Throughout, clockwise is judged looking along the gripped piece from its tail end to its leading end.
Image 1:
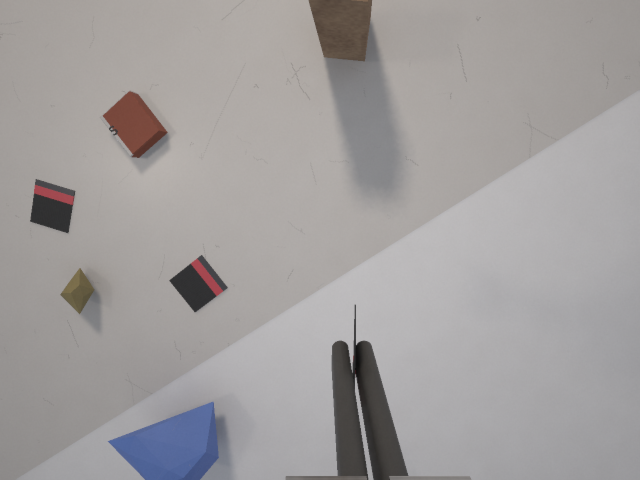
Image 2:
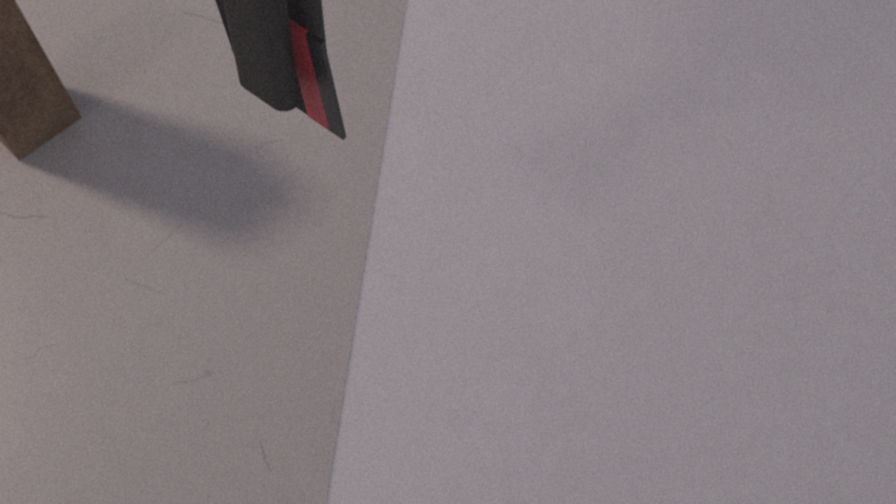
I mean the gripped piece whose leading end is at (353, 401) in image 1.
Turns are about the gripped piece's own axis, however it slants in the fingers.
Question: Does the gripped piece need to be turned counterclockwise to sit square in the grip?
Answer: Yes
